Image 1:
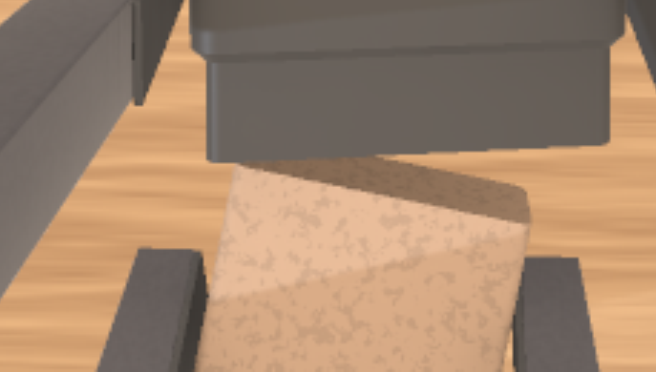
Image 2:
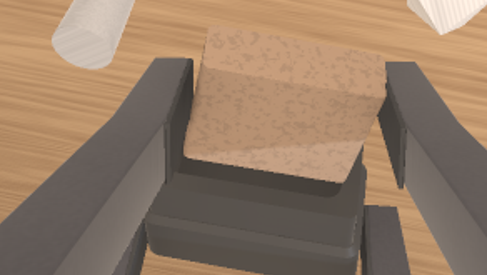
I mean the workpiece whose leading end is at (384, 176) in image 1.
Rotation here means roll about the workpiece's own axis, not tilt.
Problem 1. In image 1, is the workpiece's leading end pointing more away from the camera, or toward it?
toward
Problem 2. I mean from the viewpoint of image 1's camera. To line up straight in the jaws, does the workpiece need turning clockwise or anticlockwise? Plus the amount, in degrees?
clockwise, 2 degrees
